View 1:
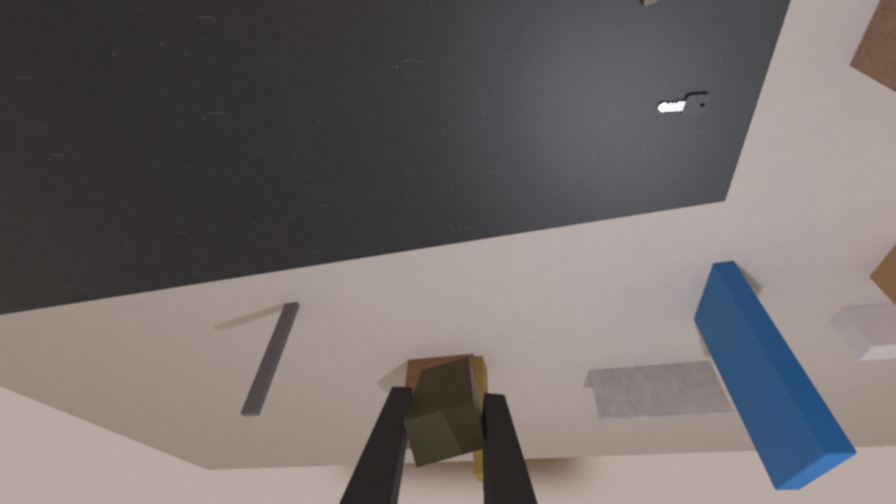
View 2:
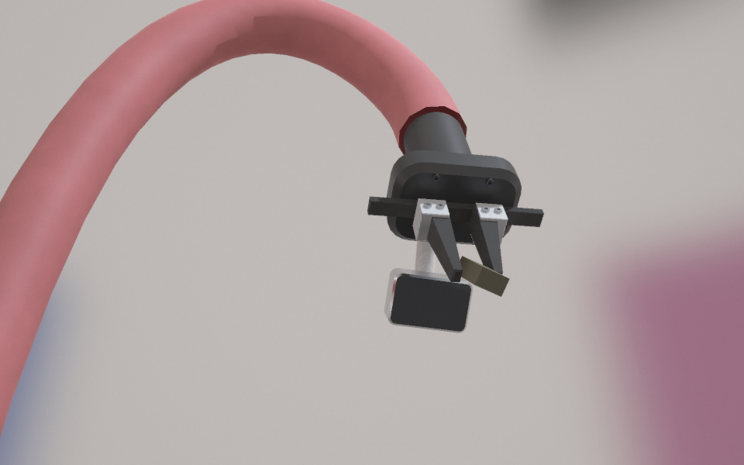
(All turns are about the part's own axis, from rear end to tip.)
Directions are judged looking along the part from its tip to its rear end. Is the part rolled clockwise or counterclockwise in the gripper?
Clockwise
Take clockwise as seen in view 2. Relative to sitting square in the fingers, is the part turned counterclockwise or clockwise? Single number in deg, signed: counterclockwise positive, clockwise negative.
-19.8
